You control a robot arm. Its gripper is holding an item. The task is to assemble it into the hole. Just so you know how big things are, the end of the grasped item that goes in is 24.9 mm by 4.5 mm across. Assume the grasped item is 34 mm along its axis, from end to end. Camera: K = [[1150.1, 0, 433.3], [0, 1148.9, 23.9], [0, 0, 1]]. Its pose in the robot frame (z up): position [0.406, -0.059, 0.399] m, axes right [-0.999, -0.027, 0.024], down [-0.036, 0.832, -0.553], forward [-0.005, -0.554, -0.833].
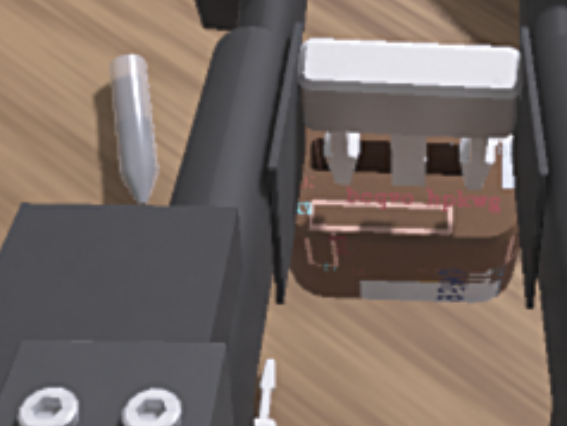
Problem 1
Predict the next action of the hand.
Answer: Shift the item 2.8 mm to the left and 5.5 mm further from the camera. Then guide it straight in.
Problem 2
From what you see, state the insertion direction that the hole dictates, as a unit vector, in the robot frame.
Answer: [0.00, -0.03, -1.00]
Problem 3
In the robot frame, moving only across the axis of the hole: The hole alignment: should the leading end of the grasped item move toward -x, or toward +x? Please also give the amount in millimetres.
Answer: +x, 3.1 mm
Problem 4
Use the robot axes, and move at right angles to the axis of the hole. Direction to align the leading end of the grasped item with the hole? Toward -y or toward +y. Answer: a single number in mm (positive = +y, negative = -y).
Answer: -5.4
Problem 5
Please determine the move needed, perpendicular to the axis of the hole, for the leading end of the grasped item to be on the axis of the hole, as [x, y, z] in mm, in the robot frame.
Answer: [3.1, -5.4, 0.2]
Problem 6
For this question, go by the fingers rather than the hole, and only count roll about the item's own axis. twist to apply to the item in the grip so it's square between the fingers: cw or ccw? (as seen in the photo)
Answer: ccw
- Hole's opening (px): (390, 157)
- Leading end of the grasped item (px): (409, 173)
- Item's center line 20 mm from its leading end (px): (409, 114)
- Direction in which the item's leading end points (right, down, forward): [-0.02, 0.52, 0.86]
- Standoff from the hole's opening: 5.9 mm
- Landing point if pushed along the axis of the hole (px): (408, 189)
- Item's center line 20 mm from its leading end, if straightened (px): (410, 112)
